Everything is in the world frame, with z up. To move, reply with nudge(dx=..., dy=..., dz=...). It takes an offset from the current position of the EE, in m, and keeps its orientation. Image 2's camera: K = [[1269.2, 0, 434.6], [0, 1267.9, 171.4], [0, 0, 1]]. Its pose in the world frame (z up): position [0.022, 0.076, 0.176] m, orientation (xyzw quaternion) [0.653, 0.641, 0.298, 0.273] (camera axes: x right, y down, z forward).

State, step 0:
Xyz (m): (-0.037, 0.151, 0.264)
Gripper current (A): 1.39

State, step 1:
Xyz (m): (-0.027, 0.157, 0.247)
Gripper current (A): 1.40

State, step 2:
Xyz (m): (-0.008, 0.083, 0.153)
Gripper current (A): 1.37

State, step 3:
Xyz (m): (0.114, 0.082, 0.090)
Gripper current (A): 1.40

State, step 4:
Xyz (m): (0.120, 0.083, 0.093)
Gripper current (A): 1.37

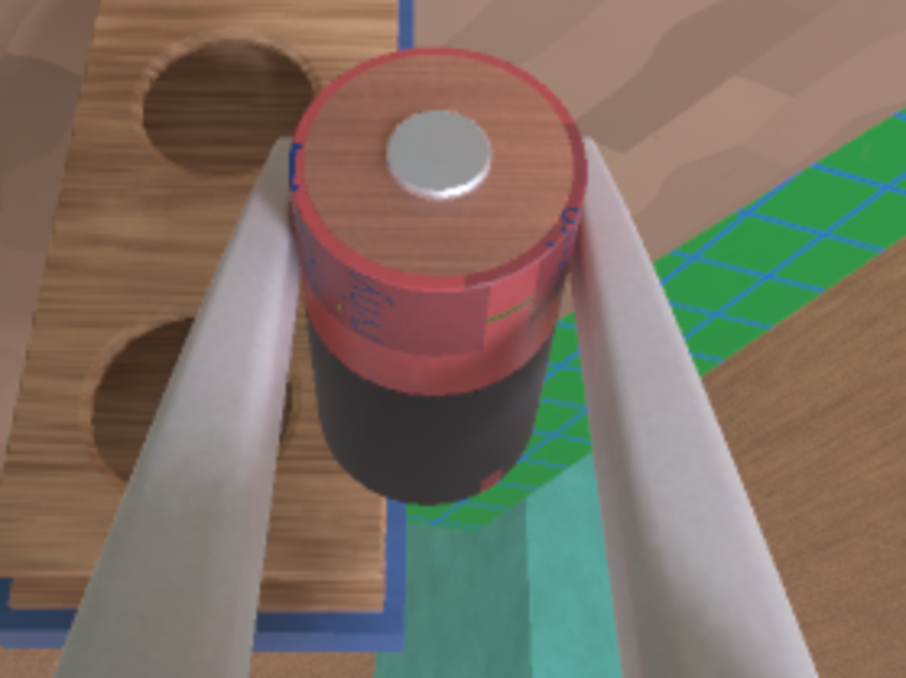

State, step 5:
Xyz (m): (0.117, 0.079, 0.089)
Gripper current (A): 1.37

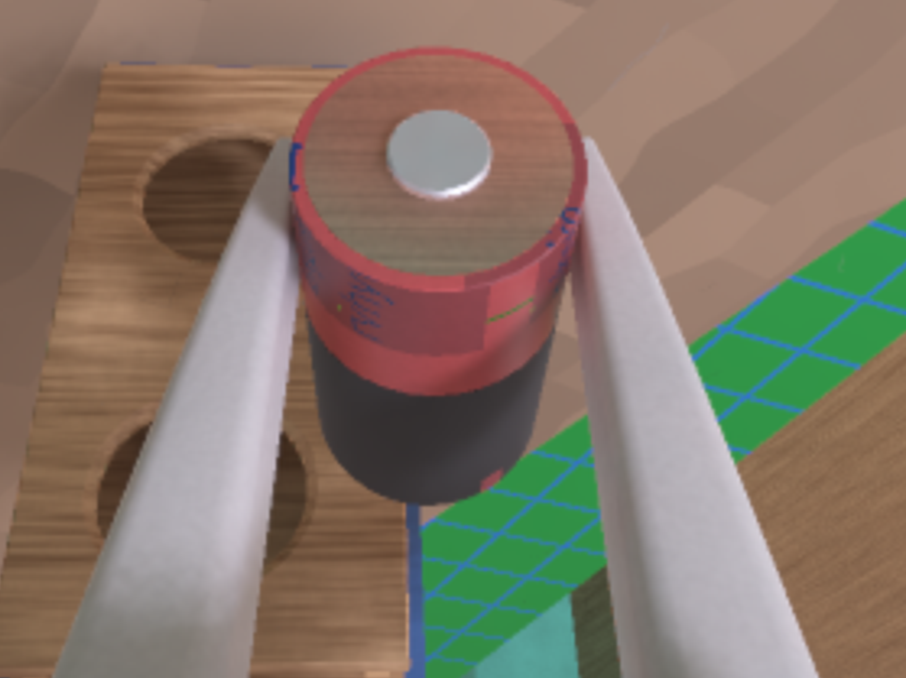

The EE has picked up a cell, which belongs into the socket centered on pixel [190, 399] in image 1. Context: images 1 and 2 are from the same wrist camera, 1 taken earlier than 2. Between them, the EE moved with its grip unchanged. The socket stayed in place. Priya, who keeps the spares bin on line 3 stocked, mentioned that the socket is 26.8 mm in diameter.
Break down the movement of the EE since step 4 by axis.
(-0.003, -0.004, -0.004)
